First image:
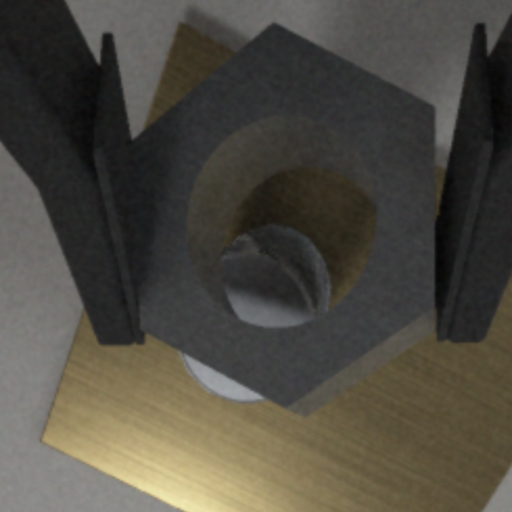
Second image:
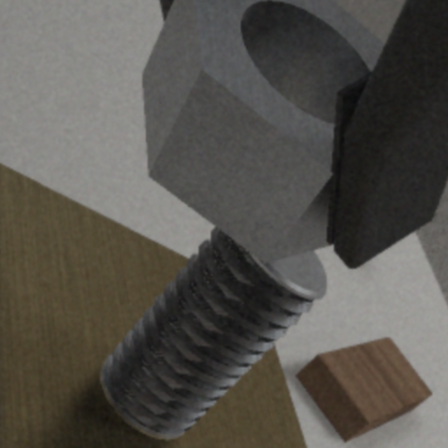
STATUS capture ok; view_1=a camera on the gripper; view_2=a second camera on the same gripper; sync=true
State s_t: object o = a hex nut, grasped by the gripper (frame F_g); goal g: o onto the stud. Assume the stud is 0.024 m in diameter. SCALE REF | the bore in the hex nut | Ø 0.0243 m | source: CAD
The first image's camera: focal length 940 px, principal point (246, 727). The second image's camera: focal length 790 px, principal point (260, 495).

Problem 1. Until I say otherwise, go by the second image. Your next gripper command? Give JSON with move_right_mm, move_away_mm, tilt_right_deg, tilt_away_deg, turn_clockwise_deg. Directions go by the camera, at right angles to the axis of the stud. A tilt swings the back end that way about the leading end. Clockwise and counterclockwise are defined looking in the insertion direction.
{"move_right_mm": 14.1, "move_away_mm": 5.0, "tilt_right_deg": 5, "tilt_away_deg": 17, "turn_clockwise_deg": 0}
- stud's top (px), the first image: (245, 331)
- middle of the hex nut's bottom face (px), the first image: (301, 259)
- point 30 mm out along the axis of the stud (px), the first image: (218, 372)
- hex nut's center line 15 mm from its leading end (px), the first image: (286, 234)
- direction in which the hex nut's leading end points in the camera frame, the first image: [0.19, -0.25, 0.95]
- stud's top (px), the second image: (284, 246)
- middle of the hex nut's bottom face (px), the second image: (250, 161)
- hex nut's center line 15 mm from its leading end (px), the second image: (294, 91)
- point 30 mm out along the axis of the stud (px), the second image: (402, 117)
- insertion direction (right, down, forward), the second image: [-0.63, 0.53, 0.56]
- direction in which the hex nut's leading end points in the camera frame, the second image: [-0.47, 0.39, 0.79]
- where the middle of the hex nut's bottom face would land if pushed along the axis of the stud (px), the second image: (220, 198)
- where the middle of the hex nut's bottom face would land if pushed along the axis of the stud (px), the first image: (305, 253)
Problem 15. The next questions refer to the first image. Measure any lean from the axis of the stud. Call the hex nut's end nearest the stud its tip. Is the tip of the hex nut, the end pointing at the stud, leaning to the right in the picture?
Yes
